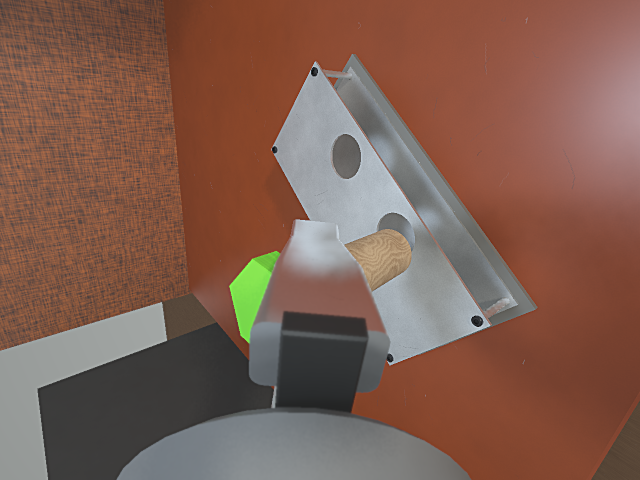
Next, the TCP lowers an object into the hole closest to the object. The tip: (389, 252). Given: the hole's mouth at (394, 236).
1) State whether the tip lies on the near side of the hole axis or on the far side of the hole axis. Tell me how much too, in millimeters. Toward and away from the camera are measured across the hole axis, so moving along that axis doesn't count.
11.7 mm to the near side
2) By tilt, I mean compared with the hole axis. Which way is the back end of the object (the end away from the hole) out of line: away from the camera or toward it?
Toward it
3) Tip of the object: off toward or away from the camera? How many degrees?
Away, 10°
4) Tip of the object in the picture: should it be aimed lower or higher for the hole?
lower
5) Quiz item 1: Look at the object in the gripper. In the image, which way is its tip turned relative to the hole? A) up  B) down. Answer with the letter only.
A
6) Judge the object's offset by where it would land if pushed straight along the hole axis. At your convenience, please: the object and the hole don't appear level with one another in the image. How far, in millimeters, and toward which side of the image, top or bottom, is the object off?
Toward the bottom, 9.3 mm
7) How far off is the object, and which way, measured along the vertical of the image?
9.3 mm toward the bottom
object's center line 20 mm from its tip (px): (373, 260)
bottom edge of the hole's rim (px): (402, 259)
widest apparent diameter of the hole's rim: 48 px
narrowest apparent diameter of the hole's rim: 37 px
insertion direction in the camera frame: [0.77, -0.20, 0.61]
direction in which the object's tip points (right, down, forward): [0.64, -0.22, 0.74]
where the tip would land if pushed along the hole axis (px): (411, 244)
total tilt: 10 degrees
